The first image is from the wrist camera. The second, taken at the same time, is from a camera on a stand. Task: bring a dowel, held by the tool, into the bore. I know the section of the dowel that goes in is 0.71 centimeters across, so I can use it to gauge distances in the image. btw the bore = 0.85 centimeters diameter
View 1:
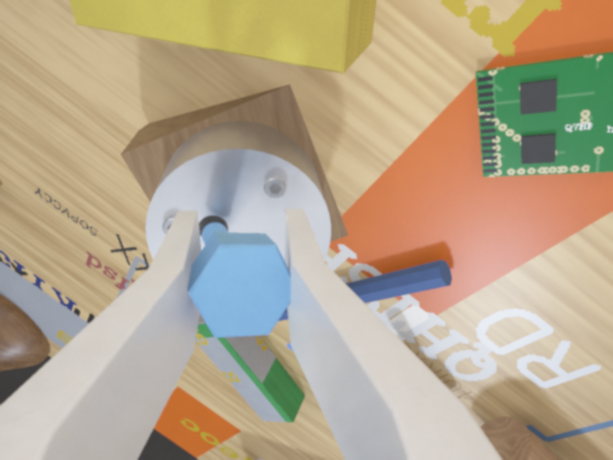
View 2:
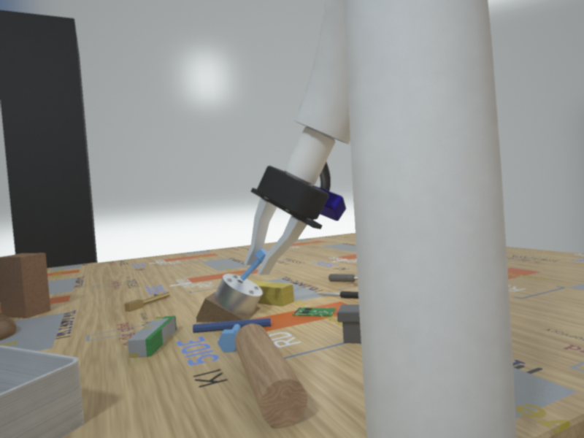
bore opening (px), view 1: (213, 228)
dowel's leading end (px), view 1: (214, 235)
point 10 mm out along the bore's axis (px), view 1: (210, 247)
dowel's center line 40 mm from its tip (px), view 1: (242, 286)
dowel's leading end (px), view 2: (242, 278)
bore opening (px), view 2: (240, 281)
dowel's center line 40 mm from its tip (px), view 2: (264, 255)
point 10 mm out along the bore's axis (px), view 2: (243, 274)
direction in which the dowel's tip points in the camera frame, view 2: [-0.69, 0.72, 0.03]
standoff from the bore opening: 4.0 mm
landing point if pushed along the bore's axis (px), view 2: (240, 281)
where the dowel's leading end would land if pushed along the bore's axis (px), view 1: (215, 228)
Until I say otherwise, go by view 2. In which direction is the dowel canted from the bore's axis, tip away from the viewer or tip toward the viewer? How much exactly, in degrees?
toward, 5°
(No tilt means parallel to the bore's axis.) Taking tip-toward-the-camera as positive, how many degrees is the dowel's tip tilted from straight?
5 degrees
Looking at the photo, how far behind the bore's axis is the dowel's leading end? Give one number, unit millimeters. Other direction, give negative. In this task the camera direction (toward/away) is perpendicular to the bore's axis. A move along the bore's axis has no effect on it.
-0.3
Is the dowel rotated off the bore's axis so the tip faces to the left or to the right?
left
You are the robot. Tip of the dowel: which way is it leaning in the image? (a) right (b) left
b
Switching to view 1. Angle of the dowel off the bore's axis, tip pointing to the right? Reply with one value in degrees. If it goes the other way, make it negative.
-10
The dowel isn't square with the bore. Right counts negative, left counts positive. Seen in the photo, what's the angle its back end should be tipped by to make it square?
10°
